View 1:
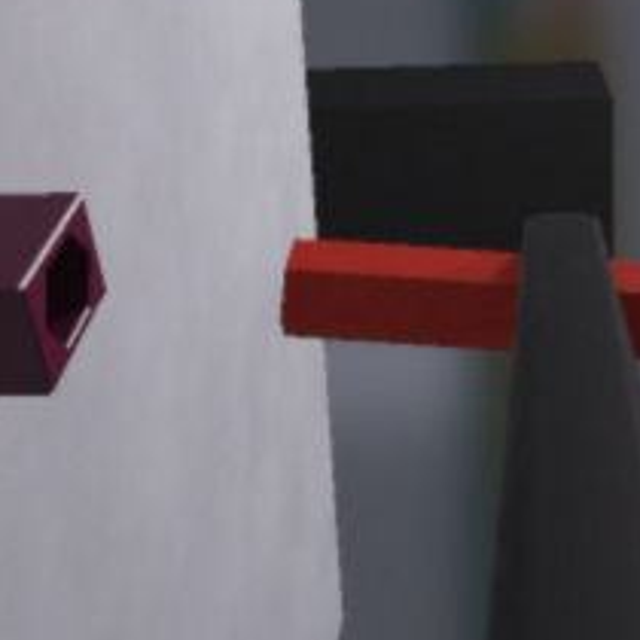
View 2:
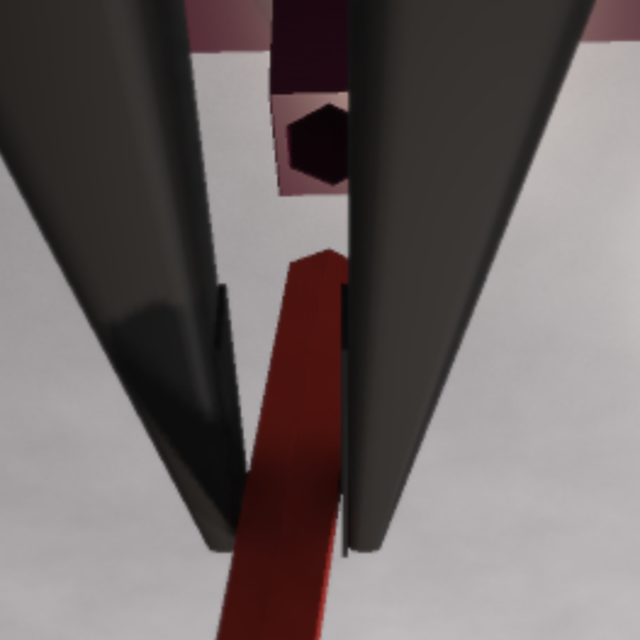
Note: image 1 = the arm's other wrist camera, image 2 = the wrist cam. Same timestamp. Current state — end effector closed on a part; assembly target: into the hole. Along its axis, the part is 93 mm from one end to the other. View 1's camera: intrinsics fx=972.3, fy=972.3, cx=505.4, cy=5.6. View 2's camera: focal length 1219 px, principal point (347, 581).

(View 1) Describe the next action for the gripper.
Tilt the part's back end 5° toward the top of the picture and 4° to the near side, pivoting on its tip. Then slide it straight in.
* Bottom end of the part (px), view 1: (289, 287)
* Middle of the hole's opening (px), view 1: (69, 289)
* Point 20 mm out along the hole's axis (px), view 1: (215, 285)
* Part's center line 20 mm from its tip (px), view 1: (435, 297)
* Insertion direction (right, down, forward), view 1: [-1.00, 0.03, 0.00]
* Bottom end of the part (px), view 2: (329, 282)
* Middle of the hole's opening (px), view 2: (331, 146)
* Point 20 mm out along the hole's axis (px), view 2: (330, 236)
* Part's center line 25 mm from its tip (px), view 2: (306, 418)
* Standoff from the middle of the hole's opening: 30 mm
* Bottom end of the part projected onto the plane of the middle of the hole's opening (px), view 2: (331, 141)
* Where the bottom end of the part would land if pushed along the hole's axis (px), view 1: (66, 293)
